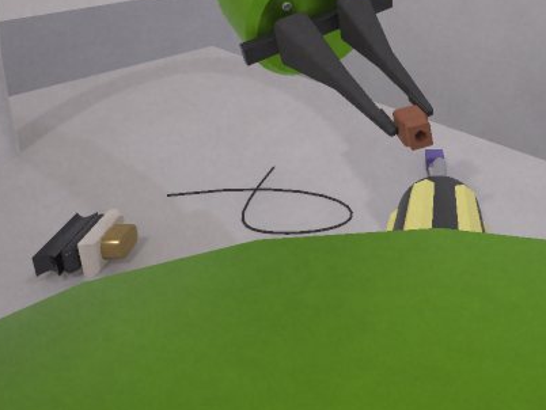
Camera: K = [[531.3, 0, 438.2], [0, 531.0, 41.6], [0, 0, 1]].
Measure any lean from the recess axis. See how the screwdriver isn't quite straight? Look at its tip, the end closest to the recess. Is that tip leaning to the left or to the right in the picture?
Right
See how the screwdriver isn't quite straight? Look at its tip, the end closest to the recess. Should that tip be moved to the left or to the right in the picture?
Left
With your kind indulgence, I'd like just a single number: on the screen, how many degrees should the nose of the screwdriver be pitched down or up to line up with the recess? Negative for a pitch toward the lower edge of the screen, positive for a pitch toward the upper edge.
+10°
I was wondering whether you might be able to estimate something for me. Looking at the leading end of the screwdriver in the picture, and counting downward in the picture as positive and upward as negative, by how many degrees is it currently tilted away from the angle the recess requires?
+10°
